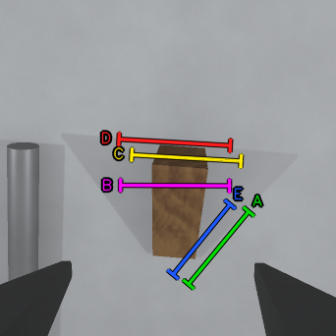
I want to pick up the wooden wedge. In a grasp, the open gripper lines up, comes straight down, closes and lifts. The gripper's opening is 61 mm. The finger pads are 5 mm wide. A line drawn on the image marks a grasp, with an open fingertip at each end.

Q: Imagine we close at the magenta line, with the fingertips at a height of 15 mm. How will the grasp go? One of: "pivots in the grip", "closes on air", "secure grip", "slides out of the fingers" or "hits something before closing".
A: secure grip
